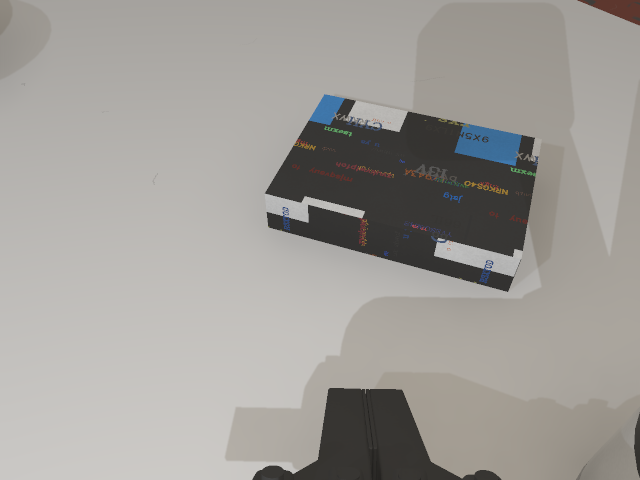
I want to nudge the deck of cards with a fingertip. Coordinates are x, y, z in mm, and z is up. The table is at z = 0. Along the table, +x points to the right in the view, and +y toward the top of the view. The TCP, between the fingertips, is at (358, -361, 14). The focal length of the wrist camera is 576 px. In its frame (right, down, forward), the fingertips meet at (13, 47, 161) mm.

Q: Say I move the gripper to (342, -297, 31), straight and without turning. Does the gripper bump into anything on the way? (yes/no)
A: no

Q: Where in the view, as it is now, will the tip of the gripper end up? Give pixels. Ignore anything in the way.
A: (307, 205)

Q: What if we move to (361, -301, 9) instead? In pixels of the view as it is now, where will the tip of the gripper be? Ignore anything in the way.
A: (364, 255)

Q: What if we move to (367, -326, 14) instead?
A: (385, 305)

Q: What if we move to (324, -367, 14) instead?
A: (239, 429)
